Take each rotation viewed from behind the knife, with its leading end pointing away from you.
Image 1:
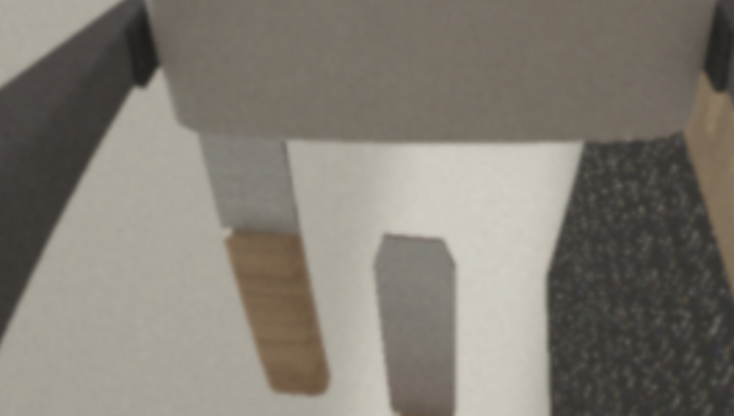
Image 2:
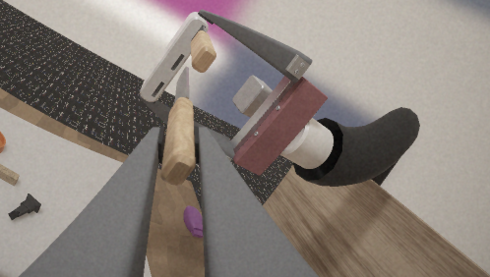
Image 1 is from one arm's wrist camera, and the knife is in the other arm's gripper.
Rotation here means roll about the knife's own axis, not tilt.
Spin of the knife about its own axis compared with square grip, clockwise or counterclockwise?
Clockwise
